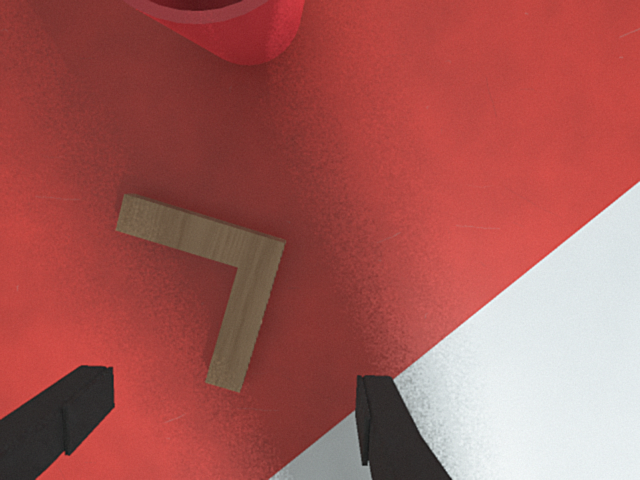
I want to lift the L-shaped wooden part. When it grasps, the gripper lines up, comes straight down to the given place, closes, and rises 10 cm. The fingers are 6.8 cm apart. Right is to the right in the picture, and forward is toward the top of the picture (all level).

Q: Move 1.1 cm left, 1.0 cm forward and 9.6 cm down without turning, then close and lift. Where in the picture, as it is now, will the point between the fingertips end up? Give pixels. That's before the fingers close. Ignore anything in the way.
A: (251, 278)

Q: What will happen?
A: It's held firmly, and lifts cleanly.
